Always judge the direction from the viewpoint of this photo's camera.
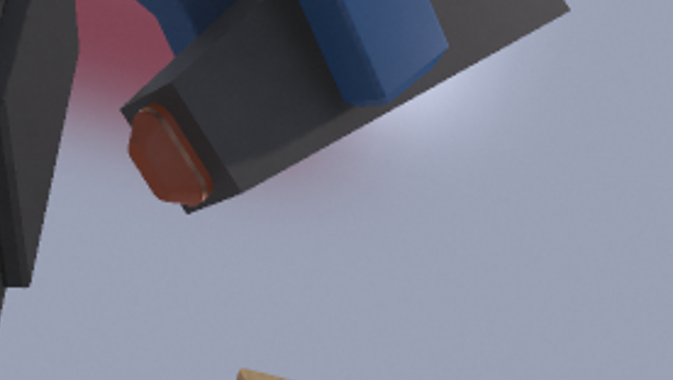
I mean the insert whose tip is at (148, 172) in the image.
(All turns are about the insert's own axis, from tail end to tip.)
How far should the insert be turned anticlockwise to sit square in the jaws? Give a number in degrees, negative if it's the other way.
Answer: -13
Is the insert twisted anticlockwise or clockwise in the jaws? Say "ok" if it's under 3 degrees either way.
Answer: Anticlockwise
